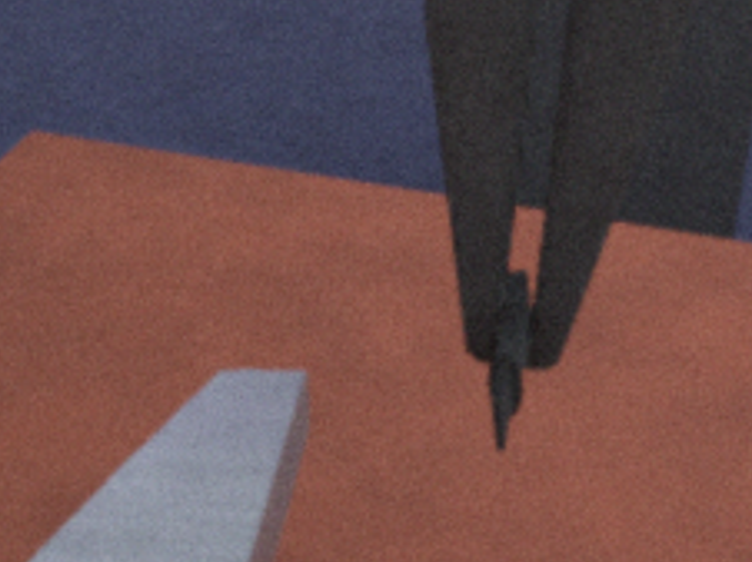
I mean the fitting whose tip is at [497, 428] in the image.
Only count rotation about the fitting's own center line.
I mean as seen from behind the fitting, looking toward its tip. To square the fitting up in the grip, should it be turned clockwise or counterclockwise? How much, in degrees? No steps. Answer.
counterclockwise, 12 degrees
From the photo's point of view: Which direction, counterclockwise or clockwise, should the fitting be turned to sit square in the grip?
clockwise
